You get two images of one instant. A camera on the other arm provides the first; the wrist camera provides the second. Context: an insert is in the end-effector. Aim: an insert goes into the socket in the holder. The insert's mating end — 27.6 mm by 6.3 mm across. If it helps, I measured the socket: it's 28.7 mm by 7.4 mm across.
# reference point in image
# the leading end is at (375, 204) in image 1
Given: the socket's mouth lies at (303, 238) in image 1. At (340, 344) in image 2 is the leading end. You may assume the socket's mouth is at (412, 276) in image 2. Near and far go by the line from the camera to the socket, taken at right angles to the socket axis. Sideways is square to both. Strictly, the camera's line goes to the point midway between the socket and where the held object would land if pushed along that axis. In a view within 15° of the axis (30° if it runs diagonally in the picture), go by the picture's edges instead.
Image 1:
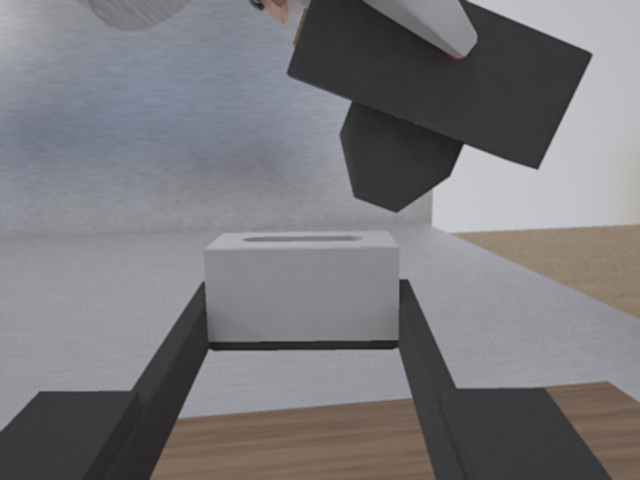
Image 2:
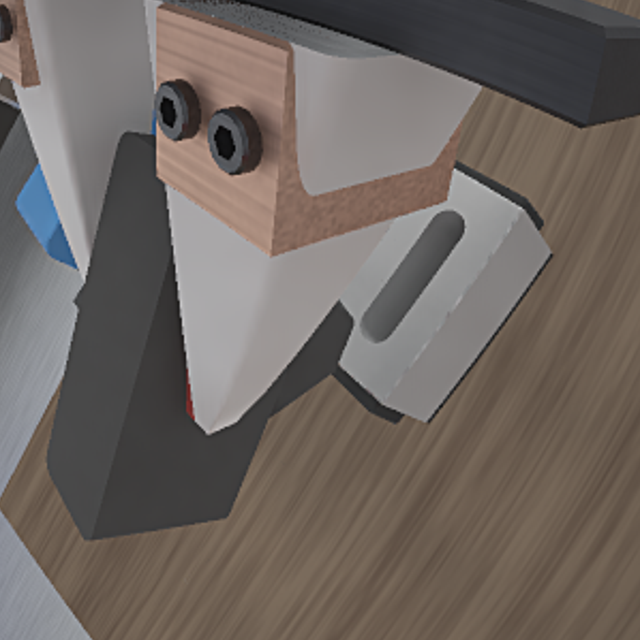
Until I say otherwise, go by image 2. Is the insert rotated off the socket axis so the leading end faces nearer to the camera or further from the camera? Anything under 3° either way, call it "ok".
Nearer

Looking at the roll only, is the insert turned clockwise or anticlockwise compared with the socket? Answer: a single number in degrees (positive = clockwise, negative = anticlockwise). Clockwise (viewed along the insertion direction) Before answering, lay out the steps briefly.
Across its leading end, its midline runs from (329, 371) to (351, 316)
Matched to the socket, that would run from (328, 370) to (352, 317)
So it's rolled about 2° anticlockwise
Answer: -2

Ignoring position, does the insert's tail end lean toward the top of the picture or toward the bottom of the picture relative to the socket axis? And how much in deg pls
Down, 21°
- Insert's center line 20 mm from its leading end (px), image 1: (408, 123)
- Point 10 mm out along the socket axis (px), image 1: (302, 196)
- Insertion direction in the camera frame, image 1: [0.01, 0.98, 0.17]
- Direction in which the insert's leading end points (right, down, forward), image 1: [-0.35, 0.91, 0.24]
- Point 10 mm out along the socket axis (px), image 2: (389, 257)
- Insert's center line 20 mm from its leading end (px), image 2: (249, 346)
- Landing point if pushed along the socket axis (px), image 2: (360, 355)
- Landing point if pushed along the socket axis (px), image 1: (375, 237)

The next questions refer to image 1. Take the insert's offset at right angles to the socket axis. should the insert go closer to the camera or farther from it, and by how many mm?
closer to the camera, 1.5 mm

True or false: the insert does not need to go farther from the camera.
True
